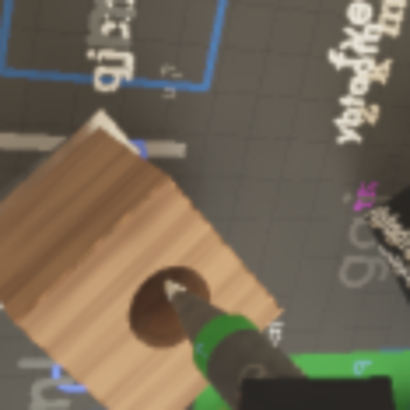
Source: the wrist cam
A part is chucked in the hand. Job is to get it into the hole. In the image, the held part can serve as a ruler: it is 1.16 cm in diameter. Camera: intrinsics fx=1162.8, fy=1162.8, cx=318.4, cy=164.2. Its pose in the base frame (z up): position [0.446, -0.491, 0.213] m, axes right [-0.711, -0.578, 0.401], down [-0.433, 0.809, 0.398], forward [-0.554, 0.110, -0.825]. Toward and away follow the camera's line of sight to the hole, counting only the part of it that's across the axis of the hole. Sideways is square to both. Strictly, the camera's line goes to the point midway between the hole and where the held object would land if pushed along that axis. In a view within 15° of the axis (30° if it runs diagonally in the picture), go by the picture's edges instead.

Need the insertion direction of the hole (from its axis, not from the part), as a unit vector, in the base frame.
[0.05, 0.15, -0.99]
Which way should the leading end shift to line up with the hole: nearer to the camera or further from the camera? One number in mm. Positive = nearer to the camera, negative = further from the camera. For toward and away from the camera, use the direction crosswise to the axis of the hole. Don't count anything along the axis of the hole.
-7.5
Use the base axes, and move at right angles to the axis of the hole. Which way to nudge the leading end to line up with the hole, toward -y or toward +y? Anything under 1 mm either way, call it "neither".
+y
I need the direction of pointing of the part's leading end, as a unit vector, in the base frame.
[0.02, 0.11, -0.99]
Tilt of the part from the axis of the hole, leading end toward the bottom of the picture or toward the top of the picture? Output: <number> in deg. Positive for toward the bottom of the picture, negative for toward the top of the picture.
-2
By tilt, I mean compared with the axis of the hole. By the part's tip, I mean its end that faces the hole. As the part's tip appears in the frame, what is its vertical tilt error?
Tip tilted up
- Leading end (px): [167, 283]
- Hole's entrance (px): [170, 307]
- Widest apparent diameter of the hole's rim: 91 px
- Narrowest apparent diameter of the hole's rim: 73 px
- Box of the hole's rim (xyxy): [128, 265, 210, 348]
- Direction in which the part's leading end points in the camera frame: [-0.47, -0.31, 0.82]
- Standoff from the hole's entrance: 5.1 mm
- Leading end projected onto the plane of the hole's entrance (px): [155, 272]
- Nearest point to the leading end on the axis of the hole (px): [181, 318]
